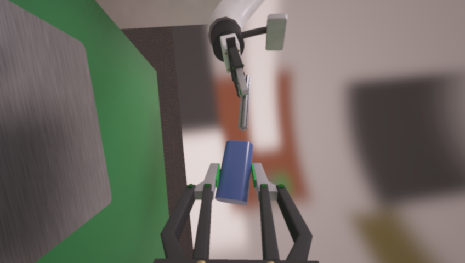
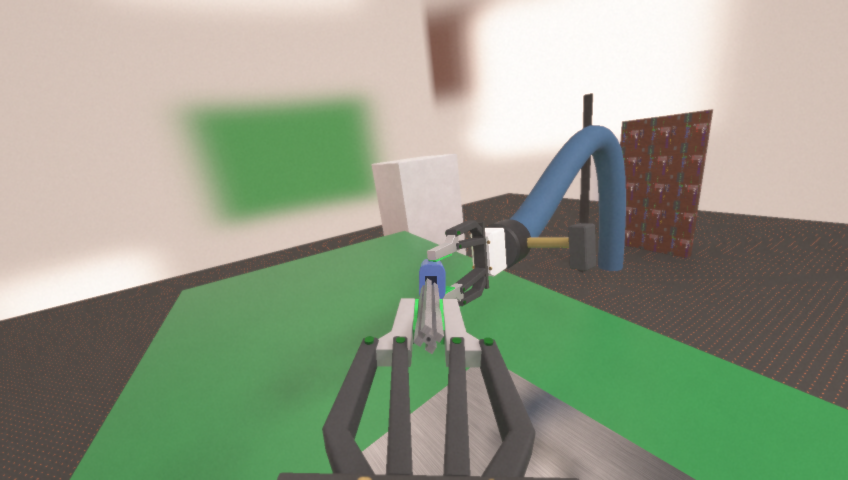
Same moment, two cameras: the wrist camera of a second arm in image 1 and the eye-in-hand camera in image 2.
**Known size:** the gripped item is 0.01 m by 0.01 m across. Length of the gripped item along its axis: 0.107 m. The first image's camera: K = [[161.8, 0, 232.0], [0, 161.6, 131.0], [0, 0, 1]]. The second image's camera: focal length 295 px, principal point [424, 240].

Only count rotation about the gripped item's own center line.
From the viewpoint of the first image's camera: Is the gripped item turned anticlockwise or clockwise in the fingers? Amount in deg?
32 degrees anticlockwise
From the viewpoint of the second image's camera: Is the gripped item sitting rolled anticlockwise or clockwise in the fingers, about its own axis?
Clockwise
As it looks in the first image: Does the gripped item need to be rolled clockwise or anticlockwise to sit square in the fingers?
Clockwise
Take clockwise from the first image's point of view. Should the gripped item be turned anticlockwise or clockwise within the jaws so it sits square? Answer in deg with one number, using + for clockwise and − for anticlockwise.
32
